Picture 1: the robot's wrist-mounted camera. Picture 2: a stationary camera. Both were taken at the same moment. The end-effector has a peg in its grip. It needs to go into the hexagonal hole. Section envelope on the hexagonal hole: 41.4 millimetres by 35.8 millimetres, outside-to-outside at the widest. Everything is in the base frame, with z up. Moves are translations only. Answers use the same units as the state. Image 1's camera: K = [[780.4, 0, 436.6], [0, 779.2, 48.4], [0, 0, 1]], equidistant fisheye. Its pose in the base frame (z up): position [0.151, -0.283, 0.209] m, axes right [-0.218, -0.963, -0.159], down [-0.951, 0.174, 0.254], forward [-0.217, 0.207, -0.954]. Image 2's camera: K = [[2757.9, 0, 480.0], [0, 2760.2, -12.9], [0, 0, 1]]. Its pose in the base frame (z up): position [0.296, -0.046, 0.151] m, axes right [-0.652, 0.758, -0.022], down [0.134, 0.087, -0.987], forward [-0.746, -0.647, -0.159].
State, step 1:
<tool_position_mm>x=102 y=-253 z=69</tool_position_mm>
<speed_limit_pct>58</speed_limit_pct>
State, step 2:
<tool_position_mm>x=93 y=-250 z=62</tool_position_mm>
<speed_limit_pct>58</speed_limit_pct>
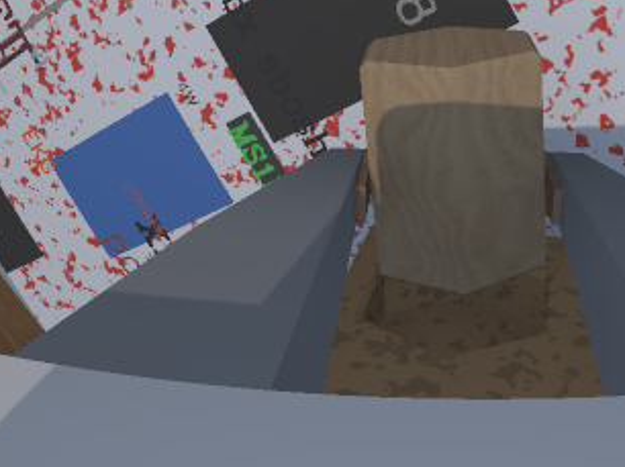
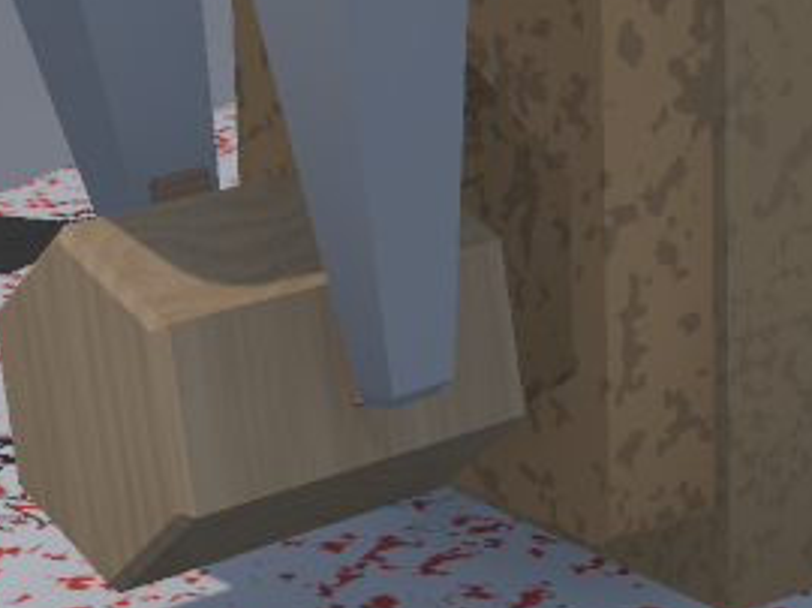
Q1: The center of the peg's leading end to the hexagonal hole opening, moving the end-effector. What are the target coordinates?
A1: x=87 y=-249 z=69
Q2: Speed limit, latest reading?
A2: 58%
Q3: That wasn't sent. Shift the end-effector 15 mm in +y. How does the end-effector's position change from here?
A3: x=0 y=15 z=0
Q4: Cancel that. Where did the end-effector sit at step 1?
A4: x=102 y=-253 z=69
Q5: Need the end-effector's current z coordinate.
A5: 62
